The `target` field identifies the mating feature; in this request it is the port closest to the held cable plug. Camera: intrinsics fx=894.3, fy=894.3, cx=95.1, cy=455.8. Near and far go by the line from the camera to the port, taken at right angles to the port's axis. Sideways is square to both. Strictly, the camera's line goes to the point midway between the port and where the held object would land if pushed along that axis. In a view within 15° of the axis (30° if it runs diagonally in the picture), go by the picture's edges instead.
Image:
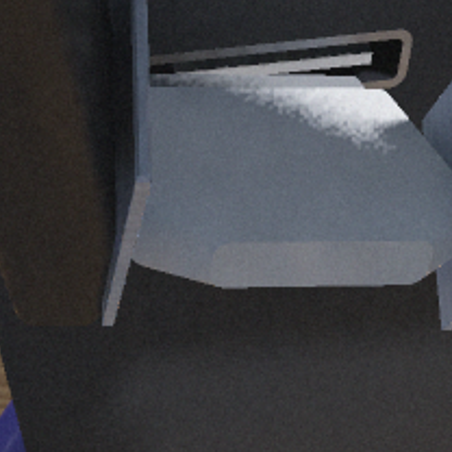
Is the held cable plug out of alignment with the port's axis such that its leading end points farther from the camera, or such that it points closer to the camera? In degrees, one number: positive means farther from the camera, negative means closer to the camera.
7.0
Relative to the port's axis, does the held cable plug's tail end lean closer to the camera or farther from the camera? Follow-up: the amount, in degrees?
Closer, 7.0 degrees
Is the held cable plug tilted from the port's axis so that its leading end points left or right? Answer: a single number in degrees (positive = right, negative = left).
-6.9
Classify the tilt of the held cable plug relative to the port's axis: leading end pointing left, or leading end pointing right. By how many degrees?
Left, 6.9 degrees
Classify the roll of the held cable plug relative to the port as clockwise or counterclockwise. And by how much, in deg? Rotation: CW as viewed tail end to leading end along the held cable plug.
Clockwise, 8.8 degrees
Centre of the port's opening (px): [273, 72]
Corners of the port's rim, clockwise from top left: [147, 65], [404, 37], [396, 78], [149, 104]
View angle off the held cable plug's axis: 25.9 degrees
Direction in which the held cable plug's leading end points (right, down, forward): [-0.10, -0.69, 0.72]
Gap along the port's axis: 3.6 mm
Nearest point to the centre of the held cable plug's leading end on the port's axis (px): [277, 88]
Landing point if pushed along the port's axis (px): [228, 77]
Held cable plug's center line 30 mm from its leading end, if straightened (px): [269, 261]
